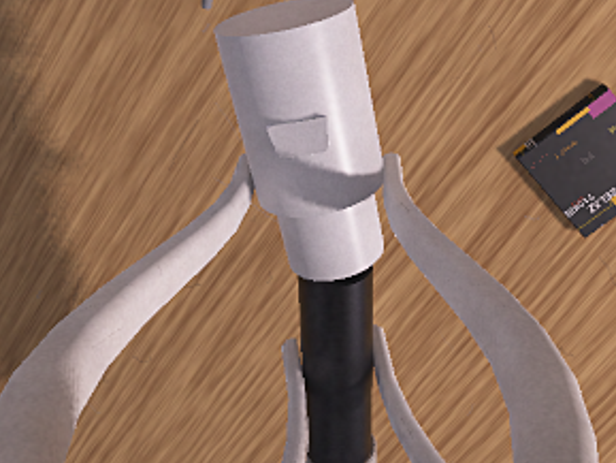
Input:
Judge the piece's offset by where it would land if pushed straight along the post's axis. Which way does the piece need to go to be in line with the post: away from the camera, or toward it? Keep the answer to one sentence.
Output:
It needs to go away from the camera.
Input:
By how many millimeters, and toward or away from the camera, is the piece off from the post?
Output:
1.8 mm toward the camera.
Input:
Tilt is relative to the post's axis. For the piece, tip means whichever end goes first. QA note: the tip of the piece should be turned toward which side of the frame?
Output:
Left
